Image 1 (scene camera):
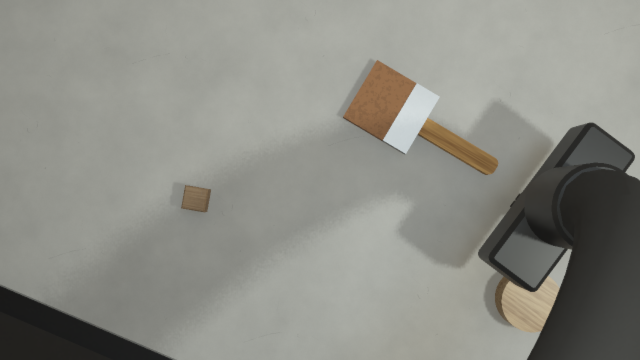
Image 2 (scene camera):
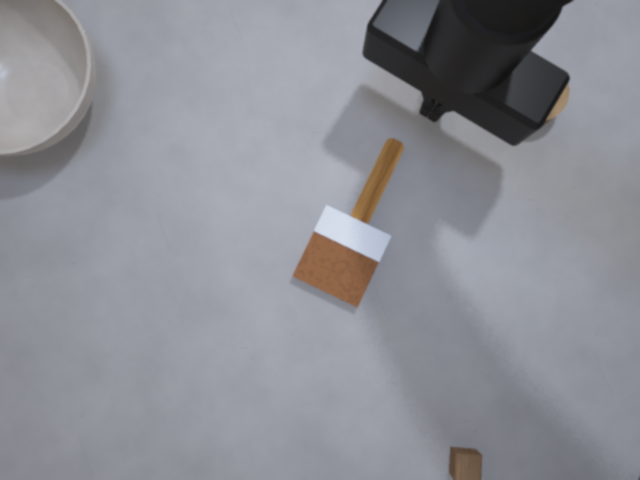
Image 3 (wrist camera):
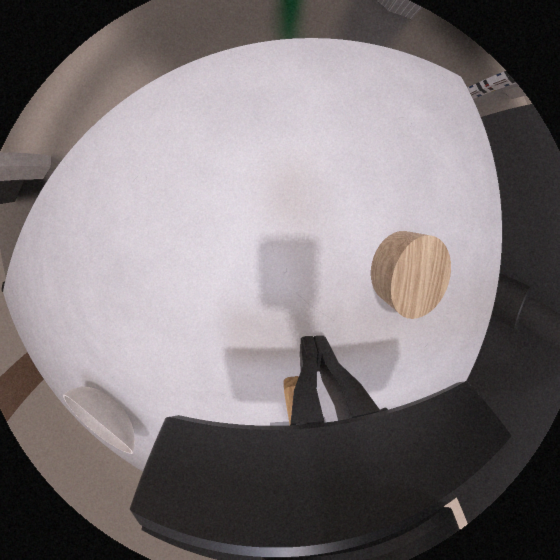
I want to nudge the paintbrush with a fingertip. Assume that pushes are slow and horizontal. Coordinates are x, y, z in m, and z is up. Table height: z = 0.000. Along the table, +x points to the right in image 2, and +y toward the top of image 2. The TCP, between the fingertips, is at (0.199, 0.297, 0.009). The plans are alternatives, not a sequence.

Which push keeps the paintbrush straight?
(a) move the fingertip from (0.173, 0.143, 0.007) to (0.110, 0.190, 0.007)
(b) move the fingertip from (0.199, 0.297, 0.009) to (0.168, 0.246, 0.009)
(b)
